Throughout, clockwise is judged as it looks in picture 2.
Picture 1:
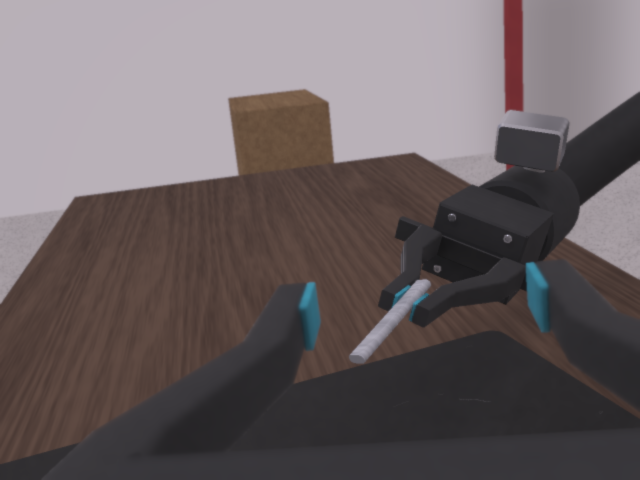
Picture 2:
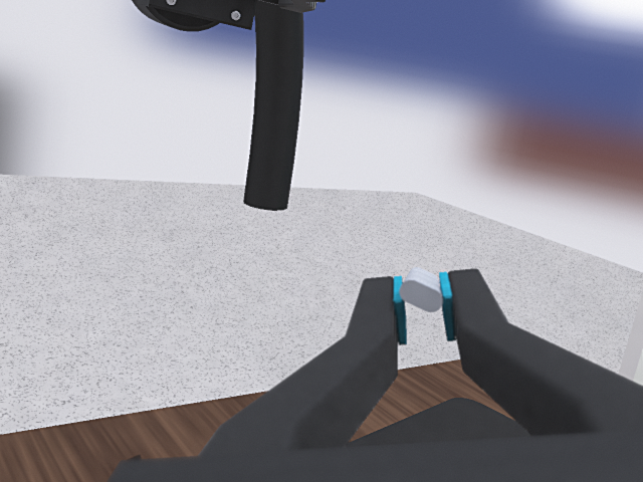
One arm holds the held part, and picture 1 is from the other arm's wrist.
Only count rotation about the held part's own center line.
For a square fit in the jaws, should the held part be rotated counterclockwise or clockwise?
counterclockwise
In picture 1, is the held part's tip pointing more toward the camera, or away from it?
toward
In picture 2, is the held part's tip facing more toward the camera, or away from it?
away
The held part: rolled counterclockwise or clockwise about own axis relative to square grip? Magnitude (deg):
clockwise, 30.4°
